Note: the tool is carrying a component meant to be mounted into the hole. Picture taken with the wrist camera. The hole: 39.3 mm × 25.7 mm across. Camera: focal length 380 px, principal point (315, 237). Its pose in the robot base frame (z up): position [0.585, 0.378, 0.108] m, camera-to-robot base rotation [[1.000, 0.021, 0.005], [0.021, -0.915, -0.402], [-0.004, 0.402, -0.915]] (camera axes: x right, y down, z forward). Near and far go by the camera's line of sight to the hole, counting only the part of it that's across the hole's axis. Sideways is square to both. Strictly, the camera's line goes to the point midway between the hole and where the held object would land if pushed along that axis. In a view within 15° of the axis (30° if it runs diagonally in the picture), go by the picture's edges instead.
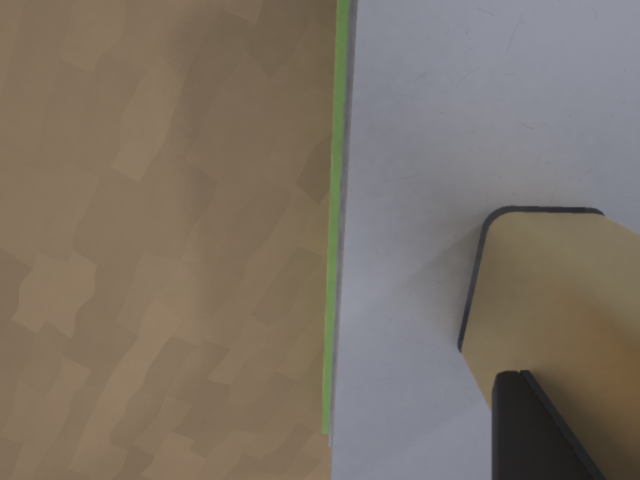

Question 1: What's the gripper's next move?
It's lined up and straight, so push it straight in.
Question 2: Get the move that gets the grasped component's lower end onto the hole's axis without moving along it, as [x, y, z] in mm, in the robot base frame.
[0.0, 0.3, 0.0]
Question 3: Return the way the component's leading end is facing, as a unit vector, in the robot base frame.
[0.00, 0.00, -1.00]
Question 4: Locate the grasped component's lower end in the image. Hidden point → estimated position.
(530, 295)
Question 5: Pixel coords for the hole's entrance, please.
(526, 289)
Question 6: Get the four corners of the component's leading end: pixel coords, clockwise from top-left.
(491, 211), (617, 214), (562, 365), (458, 363)
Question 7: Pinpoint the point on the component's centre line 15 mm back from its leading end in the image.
(572, 340)
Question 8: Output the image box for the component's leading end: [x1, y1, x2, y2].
[458, 211, 617, 365]
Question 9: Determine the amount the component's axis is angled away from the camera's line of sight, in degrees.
42.5
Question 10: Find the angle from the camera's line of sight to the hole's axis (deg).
41.6
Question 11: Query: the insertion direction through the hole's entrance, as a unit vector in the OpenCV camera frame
[0.00, -0.40, 0.92]
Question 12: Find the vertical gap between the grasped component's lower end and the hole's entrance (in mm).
1.9
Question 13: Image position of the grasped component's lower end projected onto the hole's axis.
(530, 294)
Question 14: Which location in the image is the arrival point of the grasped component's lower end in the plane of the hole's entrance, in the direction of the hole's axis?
(526, 291)
